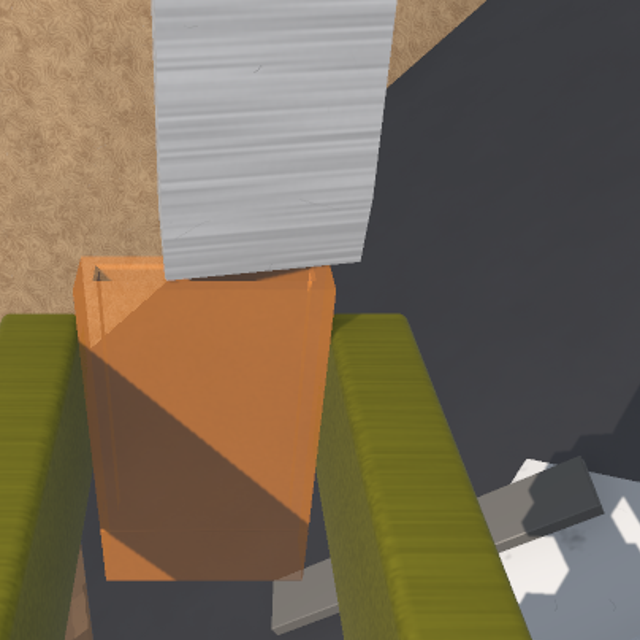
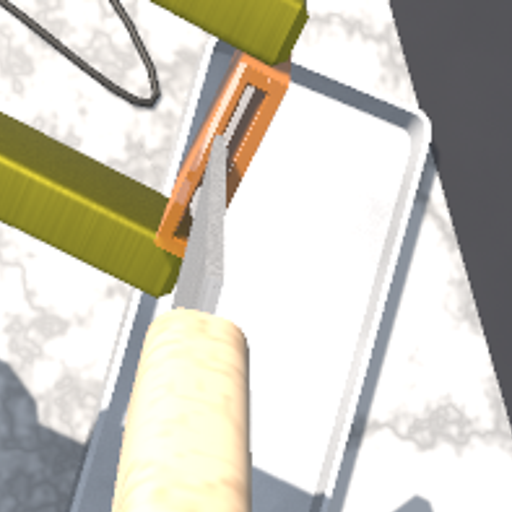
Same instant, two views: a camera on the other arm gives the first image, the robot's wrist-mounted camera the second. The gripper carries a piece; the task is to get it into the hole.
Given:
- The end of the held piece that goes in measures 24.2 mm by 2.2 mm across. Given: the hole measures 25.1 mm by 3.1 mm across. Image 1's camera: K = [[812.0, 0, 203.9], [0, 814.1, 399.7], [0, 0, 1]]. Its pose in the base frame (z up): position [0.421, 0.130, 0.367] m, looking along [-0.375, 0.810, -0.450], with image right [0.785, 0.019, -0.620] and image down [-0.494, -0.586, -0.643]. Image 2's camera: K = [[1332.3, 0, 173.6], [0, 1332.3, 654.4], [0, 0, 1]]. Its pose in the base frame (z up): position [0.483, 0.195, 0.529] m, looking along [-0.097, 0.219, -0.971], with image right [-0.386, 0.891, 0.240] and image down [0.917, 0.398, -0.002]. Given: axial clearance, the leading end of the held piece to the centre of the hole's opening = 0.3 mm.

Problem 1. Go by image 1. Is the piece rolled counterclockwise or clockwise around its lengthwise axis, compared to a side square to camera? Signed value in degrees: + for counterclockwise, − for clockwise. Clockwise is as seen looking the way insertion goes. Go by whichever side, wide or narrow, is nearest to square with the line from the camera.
17

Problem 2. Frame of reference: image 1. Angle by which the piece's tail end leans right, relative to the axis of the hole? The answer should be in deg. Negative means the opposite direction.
0

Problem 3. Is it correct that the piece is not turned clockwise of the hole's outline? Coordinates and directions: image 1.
Yes

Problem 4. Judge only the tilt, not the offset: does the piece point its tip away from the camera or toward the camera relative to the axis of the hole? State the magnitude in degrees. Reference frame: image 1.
toward, 3°

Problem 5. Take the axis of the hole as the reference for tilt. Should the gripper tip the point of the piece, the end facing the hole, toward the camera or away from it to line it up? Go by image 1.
Away from it
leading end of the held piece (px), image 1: (264, 269)
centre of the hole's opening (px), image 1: (204, 272)
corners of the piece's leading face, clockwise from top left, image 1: (164, 276), (356, 257), (360, 261), (166, 280)
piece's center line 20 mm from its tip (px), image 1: (272, 92)
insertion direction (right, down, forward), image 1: [0.00, 0.78, 0.62]
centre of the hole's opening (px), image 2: (218, 168)
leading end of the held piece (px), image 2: (200, 211)
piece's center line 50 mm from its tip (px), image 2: (191, 331)
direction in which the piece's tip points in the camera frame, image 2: [0.04, -0.57, 0.82]
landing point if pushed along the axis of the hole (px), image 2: (200, 211)
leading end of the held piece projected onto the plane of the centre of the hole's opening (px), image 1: (263, 271)

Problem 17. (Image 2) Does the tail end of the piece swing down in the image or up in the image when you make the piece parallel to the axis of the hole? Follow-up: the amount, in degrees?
up, 1°

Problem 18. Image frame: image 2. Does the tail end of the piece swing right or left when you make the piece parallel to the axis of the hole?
left

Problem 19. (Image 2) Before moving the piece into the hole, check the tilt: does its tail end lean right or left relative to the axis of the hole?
right
